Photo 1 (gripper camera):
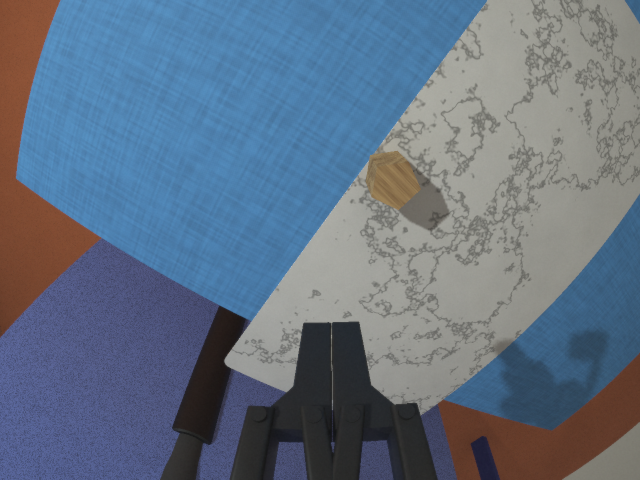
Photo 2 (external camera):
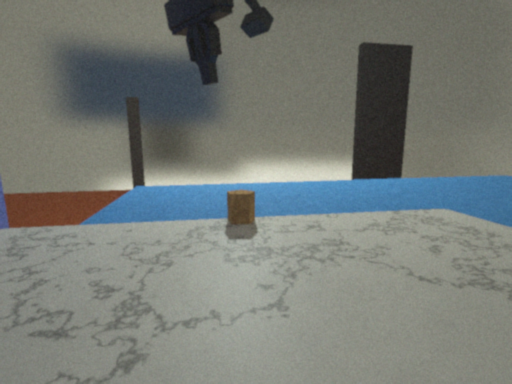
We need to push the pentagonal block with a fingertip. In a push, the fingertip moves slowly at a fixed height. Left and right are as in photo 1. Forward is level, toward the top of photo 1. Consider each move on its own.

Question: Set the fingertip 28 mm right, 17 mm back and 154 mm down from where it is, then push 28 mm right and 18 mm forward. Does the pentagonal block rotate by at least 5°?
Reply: Yes.

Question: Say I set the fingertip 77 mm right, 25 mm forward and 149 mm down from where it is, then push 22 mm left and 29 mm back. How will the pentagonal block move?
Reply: It slides, and turns clockwise by about 45° (seen from above).

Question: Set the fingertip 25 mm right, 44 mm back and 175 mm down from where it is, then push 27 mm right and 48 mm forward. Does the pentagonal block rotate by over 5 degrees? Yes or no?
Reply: Yes
